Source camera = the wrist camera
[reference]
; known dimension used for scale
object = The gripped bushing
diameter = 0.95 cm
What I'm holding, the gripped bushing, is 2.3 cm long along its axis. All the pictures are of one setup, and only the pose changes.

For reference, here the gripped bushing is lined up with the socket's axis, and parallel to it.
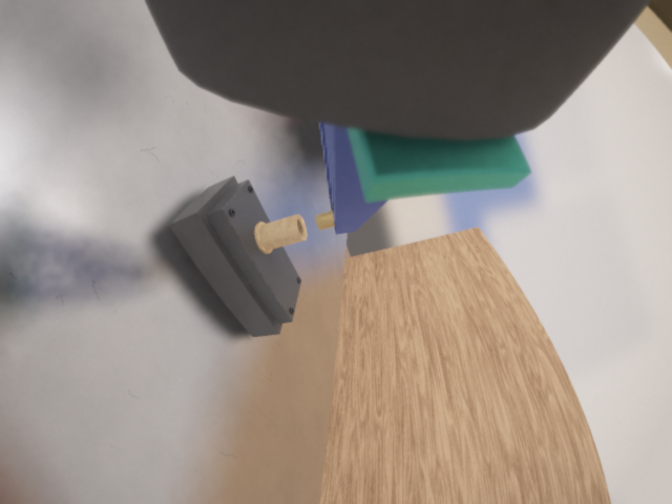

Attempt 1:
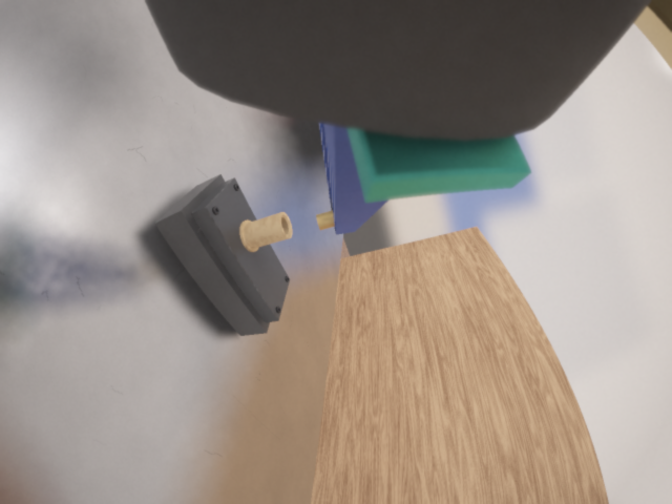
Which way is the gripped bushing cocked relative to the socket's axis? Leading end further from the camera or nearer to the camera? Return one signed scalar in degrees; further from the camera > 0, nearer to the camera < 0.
-9

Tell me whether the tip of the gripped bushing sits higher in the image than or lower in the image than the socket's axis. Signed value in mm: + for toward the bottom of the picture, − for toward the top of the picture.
3.7

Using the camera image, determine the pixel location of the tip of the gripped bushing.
[318, 222]

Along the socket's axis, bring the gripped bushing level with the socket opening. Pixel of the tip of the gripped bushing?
[288, 230]

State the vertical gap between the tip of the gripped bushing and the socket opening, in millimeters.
19.3 mm

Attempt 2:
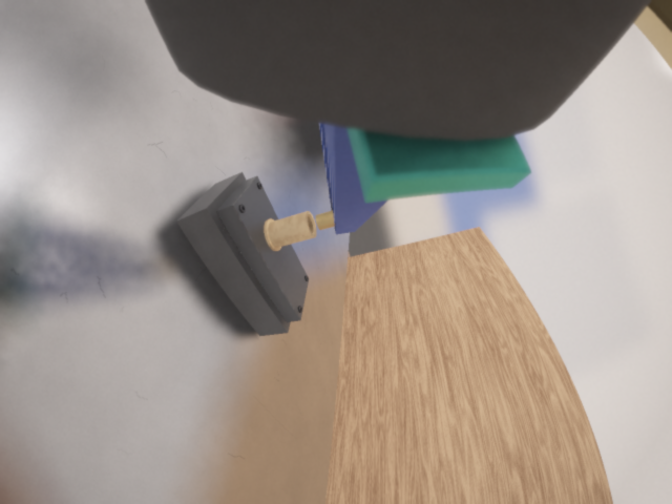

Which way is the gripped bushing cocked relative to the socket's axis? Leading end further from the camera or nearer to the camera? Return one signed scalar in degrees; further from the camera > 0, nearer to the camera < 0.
0

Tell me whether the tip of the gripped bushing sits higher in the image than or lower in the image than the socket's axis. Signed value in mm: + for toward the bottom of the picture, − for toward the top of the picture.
0.0

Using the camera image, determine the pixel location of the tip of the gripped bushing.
[318, 222]

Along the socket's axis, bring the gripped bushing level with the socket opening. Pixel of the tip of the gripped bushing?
[311, 224]

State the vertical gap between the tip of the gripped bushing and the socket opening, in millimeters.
4.5 mm

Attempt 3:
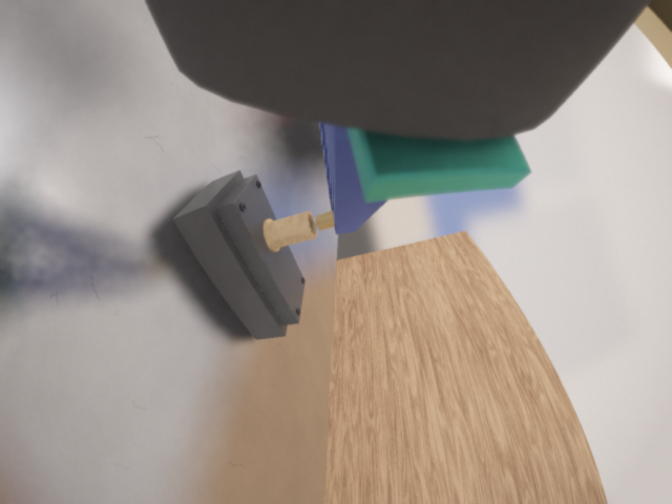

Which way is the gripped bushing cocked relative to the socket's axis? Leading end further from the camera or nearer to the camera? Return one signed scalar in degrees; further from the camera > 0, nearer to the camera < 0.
8

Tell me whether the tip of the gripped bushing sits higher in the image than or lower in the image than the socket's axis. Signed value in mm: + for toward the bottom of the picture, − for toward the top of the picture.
0.0

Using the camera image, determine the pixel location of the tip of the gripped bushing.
[318, 223]

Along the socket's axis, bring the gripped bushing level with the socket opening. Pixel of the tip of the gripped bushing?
[313, 224]

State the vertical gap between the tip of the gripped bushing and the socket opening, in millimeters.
3.1 mm

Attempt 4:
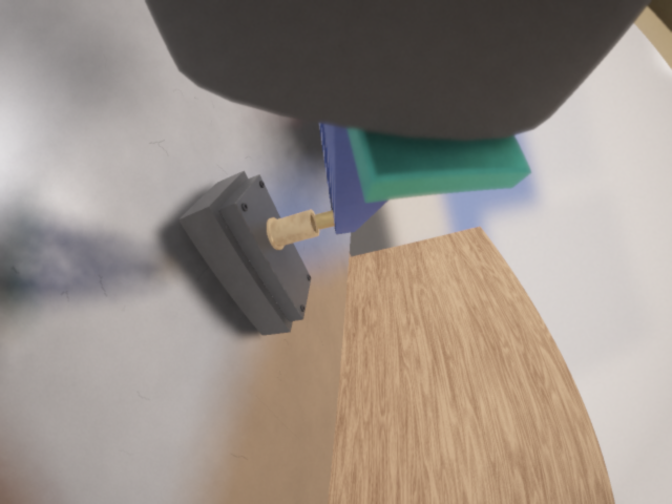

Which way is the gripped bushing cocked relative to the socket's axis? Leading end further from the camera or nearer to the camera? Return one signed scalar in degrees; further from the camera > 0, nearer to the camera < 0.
1

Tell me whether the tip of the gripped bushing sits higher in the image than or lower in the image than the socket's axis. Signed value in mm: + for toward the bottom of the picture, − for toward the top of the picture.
0.0

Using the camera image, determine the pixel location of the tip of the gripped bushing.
[318, 221]

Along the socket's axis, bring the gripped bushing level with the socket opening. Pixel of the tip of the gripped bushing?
[314, 222]

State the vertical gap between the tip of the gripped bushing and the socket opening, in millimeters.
2.6 mm

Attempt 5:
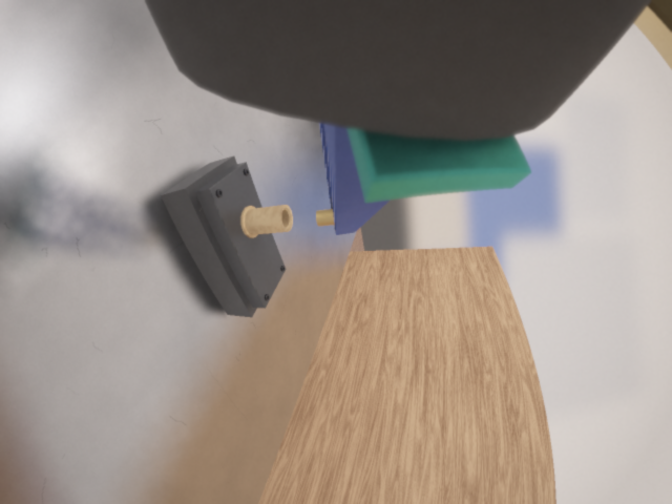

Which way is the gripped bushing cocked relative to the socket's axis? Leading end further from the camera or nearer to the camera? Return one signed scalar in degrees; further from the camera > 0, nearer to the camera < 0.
-7

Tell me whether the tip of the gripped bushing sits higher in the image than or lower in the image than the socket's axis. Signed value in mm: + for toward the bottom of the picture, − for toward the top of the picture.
1.8

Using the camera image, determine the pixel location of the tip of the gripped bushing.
[317, 218]

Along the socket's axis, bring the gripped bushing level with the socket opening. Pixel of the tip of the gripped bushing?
[290, 220]

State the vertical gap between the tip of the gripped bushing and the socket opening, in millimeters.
18.4 mm

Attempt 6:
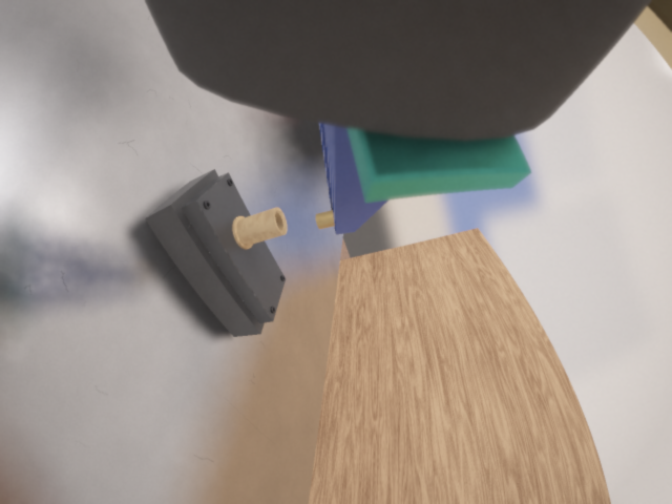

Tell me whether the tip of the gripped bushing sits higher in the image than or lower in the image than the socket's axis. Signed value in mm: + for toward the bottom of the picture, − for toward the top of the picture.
6.4

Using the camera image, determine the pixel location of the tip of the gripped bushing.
[318, 221]

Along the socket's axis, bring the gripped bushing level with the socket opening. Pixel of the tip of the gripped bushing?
[290, 229]

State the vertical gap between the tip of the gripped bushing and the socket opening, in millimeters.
18.4 mm

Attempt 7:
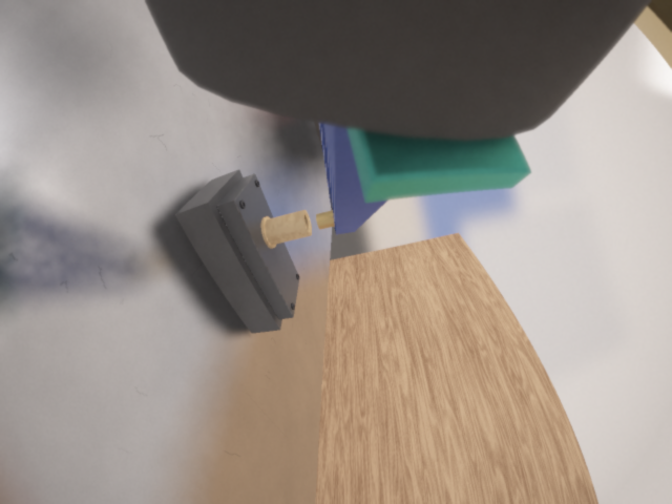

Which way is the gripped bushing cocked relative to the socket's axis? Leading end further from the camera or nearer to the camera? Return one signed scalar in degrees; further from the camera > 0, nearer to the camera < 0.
0

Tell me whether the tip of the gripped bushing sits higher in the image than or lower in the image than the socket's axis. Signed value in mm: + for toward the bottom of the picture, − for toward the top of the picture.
0.9

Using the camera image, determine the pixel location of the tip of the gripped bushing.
[318, 221]

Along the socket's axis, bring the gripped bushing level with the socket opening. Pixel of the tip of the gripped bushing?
[306, 224]

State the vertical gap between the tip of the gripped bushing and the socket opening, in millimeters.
7.5 mm
